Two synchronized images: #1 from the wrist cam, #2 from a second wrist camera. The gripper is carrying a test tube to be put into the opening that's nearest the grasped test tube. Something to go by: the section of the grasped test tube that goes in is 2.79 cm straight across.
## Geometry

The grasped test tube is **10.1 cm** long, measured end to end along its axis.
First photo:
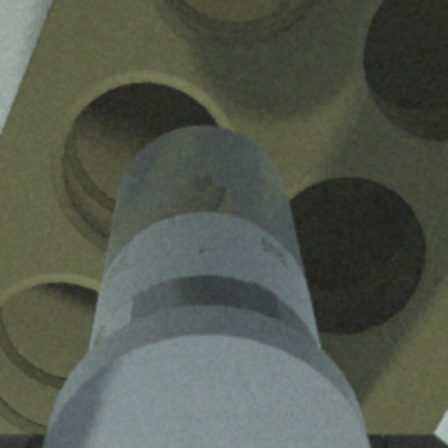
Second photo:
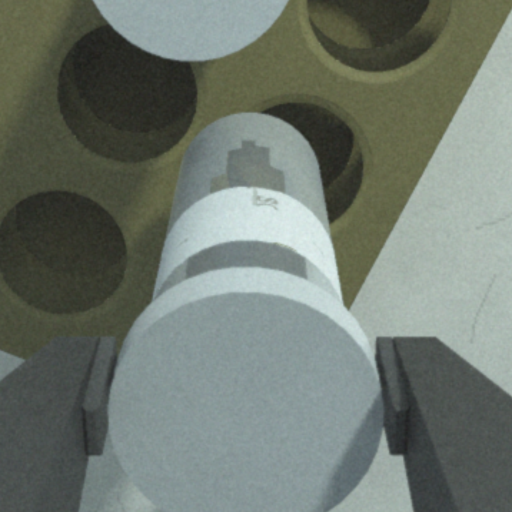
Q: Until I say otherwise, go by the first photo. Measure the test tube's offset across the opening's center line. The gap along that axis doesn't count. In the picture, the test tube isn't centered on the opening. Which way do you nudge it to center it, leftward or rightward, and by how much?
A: Leftward, 9.7 mm

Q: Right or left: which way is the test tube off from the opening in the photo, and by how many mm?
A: Right, 9.7 mm

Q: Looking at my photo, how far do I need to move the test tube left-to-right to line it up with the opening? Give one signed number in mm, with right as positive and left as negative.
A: -9.7 mm

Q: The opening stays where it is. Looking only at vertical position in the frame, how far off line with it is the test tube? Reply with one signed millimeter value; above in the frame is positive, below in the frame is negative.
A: -2.7 mm

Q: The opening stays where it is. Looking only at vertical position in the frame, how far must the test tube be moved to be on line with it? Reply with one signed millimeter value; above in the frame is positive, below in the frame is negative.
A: +2.7 mm
